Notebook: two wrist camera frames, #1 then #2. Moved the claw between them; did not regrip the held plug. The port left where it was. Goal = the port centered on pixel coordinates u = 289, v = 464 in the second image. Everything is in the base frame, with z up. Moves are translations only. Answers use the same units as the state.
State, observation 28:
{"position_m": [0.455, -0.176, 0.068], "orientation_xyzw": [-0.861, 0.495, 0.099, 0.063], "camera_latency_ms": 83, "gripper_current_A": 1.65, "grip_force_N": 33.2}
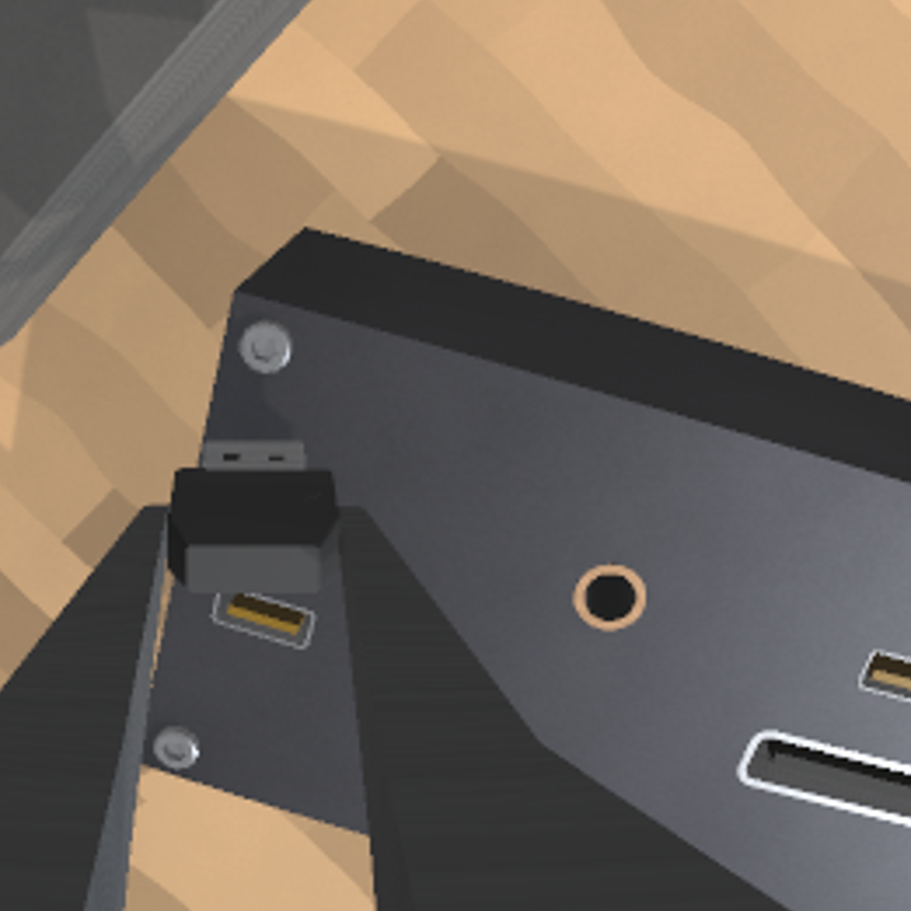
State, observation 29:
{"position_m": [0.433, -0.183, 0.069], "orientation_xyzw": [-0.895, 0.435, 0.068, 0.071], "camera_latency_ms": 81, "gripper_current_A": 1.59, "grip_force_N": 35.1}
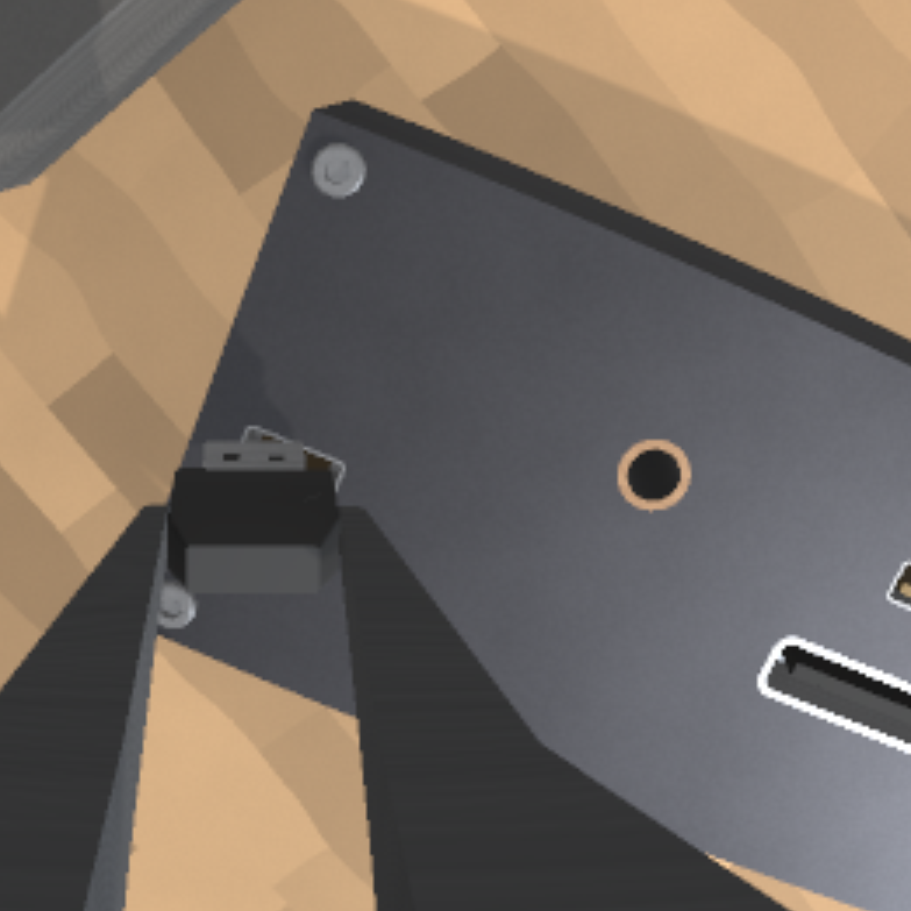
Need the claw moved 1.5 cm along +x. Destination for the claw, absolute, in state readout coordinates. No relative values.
[0.448, -0.183, 0.069]
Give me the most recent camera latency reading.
81 ms
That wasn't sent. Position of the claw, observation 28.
[0.455, -0.176, 0.068]
